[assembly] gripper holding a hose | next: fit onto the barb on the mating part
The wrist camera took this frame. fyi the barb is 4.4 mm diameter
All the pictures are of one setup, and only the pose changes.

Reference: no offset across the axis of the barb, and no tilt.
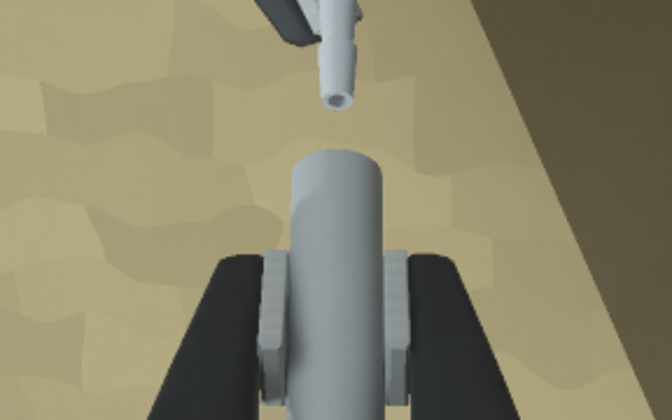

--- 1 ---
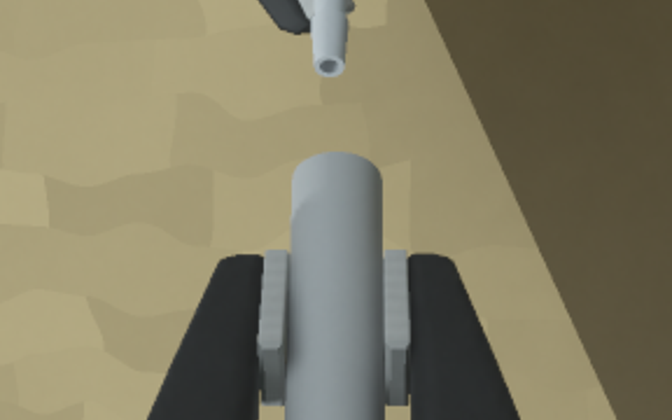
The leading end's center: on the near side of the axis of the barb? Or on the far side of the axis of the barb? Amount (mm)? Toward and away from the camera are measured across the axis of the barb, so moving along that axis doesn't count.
Near side, 0.4 mm

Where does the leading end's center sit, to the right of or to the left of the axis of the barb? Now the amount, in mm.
Right, 1.0 mm

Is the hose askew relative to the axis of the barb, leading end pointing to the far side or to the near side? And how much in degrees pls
0 degrees

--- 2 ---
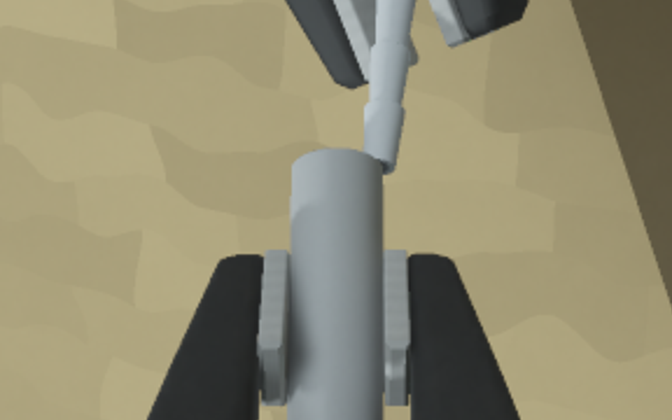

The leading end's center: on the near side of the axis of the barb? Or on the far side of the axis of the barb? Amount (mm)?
Near side, 0.2 mm

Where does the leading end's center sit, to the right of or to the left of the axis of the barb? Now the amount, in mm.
Left, 4.3 mm

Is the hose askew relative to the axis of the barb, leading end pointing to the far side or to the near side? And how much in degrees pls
Near side, 3 degrees

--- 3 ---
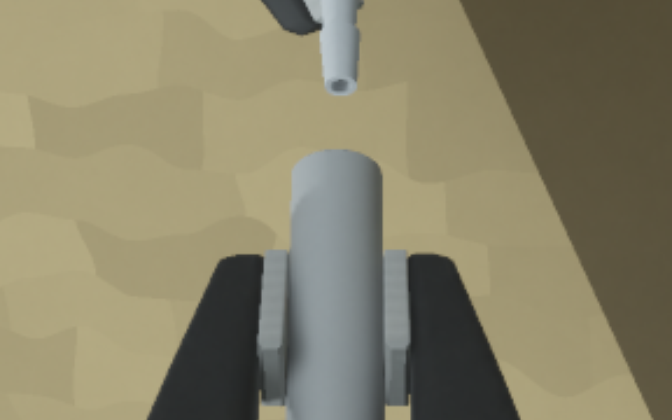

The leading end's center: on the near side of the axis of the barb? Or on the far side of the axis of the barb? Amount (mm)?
Far side, 4.1 mm

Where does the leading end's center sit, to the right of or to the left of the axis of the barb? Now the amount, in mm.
Left, 0.6 mm

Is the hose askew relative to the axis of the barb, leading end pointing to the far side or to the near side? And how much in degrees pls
Near side, 1 degree

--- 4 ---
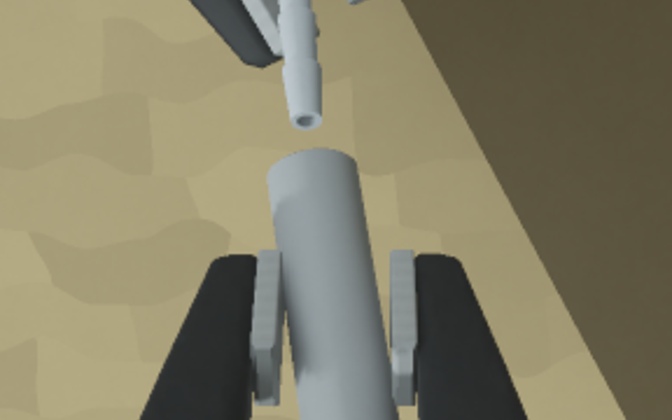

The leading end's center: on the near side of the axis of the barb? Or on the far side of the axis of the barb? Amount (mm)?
Near side, 2.5 mm

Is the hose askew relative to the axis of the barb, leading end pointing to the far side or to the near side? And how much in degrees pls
Near side, 5 degrees

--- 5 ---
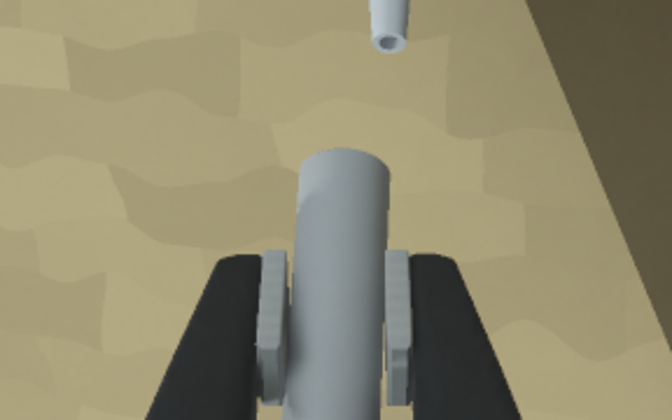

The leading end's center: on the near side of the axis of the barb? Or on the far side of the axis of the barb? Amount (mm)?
Far side, 9.9 mm

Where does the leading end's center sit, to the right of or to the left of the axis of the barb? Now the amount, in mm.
Left, 4.3 mm

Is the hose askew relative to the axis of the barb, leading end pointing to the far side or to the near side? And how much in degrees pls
Near side, 1 degree

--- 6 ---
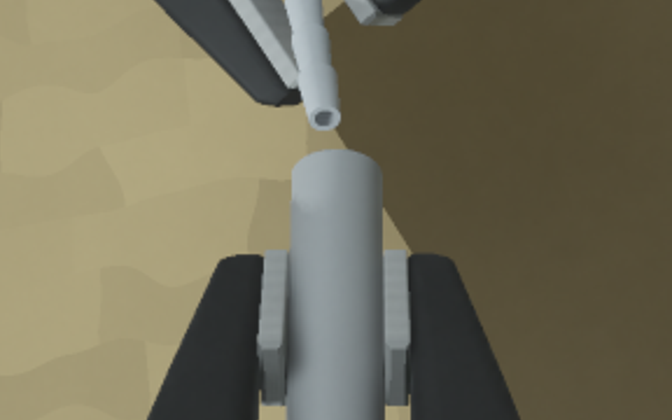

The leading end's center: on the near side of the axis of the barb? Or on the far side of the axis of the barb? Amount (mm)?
Far side, 1.7 mm

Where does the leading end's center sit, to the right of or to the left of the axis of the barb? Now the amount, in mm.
Right, 0.2 mm

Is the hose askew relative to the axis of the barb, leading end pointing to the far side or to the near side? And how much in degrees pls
Near side, 13 degrees

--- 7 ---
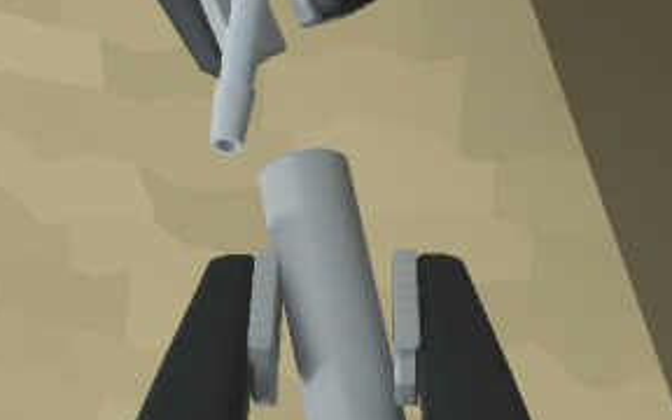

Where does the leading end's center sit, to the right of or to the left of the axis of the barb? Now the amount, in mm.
Right, 8.2 mm

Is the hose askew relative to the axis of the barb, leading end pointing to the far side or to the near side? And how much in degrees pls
Near side, 5 degrees
